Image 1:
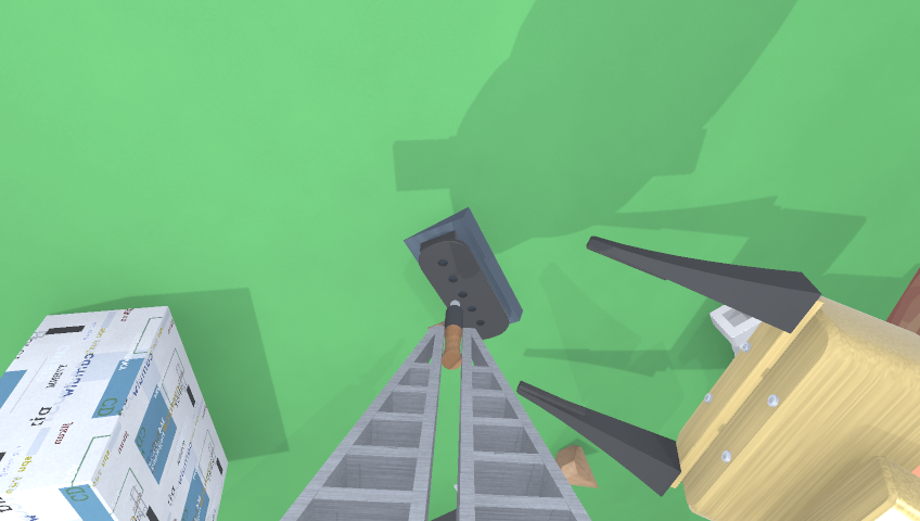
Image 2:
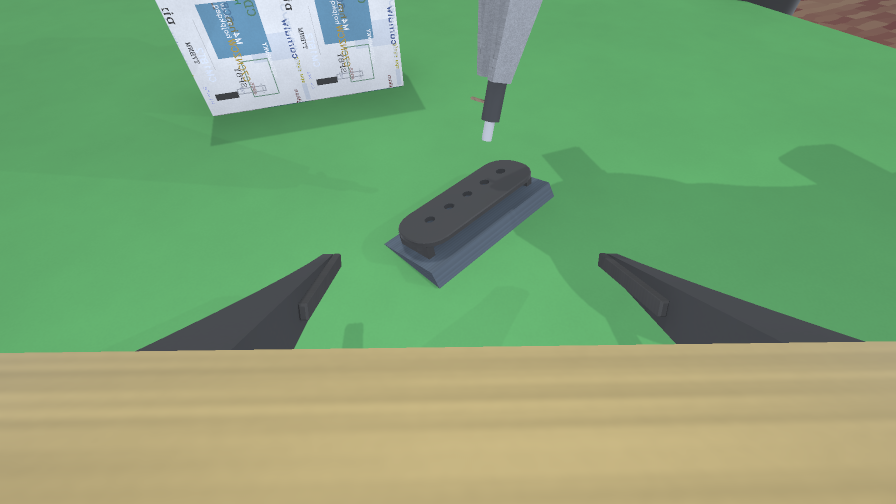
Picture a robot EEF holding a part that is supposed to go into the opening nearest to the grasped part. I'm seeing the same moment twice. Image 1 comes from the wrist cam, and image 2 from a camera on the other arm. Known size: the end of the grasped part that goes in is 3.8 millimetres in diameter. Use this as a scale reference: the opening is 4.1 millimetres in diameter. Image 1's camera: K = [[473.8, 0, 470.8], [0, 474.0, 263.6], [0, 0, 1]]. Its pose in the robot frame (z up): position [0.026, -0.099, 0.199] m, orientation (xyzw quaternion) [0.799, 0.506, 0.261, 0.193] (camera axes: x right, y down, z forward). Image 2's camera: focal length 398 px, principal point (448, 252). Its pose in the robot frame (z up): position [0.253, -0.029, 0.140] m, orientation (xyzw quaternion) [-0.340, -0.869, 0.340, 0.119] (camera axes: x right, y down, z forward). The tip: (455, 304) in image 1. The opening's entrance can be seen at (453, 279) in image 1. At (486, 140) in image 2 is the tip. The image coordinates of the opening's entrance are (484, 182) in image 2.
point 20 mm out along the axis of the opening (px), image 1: (453, 312)
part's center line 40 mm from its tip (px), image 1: (451, 358)
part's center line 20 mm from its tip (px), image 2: (496, 85)
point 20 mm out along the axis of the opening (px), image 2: (478, 136)
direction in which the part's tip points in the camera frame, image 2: [-0.14, 0.85, 0.51]
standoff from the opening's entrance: 18.0 mm
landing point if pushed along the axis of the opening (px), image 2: (490, 180)
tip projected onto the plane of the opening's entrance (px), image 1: (454, 274)
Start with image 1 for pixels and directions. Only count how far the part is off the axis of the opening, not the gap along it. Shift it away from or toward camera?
Away
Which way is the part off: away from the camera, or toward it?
toward
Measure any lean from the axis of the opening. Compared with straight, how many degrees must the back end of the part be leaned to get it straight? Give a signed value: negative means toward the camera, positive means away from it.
+19°
